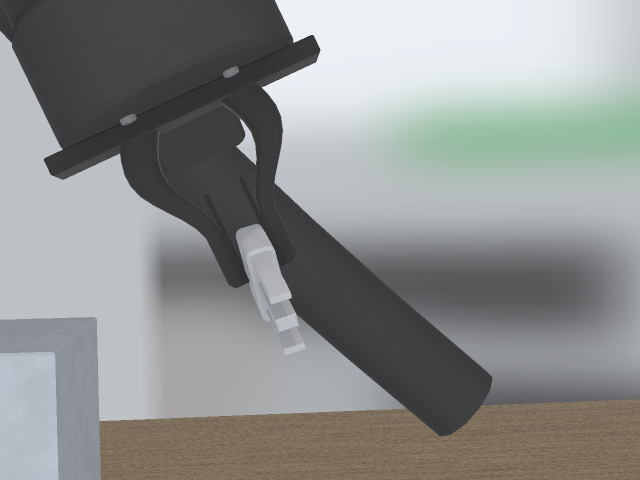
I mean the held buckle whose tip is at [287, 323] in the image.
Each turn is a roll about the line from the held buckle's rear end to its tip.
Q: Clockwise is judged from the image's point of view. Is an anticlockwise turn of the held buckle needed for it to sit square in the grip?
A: yes
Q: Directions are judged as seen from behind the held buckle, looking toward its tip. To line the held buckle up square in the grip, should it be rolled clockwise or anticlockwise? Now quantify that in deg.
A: clockwise, 9.2°
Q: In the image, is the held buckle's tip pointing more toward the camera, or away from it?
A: toward
